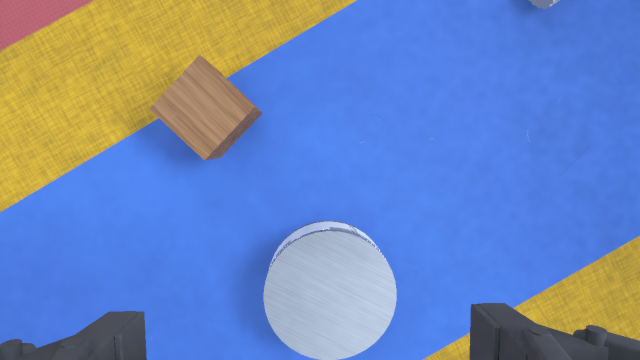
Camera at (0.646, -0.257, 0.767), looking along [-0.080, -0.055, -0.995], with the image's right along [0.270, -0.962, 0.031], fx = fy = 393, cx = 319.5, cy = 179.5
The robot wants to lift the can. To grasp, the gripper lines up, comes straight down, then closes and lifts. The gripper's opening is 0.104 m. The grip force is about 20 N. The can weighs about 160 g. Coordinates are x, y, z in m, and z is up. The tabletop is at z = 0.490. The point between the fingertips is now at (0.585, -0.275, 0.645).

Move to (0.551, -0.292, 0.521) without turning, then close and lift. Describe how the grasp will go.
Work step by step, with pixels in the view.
Open fingertips: (239, 302) and (399, 298)
Their height above the table: 0.031 m
Way in: clear.
The fingers overlap it by 0.004 m from their tips.
Width at the pads: 0.084 m
Once gripped, the pads press on it head-on.
Weight: about 160 g
Center of mass: (328, 286), 0.004 m horizontally from the middle of where it's gripped
The pads can hold that.
Answer: It's held firmly, and lifts cleanly.
